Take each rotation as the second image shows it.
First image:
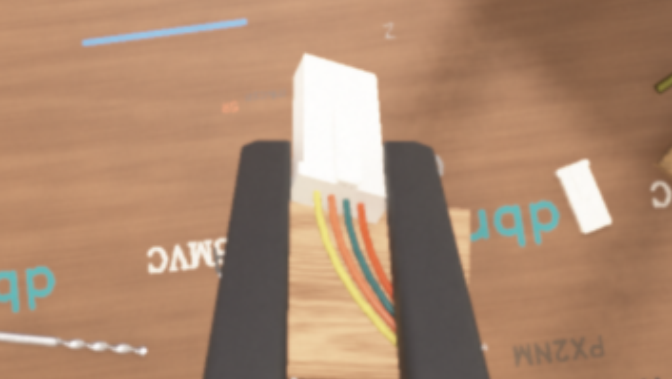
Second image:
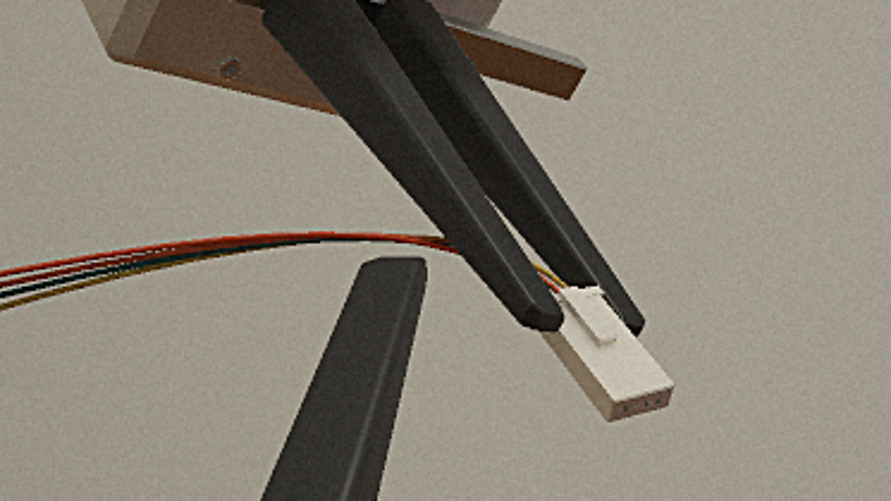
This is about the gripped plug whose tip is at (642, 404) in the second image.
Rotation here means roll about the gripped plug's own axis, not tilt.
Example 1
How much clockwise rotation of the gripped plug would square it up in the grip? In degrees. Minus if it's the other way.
20

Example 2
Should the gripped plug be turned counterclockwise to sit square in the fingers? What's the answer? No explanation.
no
